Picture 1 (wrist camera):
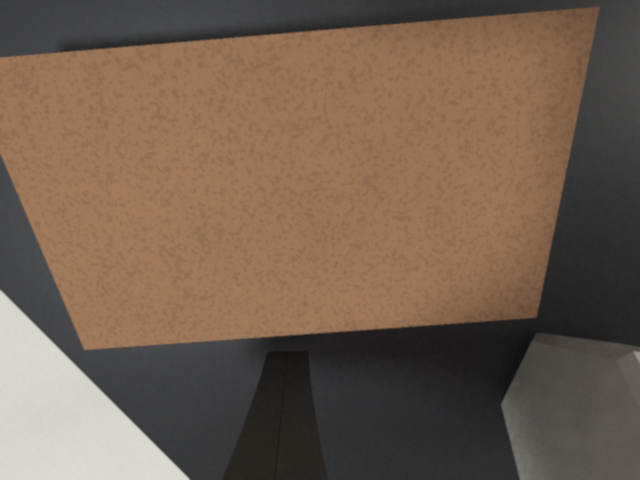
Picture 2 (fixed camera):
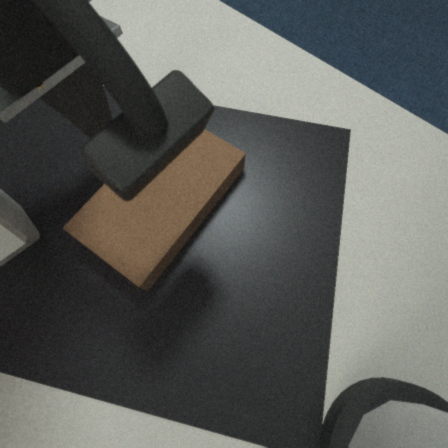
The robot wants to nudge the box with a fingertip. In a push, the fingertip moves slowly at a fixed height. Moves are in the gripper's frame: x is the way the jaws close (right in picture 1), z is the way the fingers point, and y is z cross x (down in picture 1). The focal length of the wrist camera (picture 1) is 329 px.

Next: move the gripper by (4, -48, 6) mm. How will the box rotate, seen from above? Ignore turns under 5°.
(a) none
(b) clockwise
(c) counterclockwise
a

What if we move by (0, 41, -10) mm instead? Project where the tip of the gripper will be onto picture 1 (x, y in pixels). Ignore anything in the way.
(292, 451)

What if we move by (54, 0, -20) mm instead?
(467, 406)
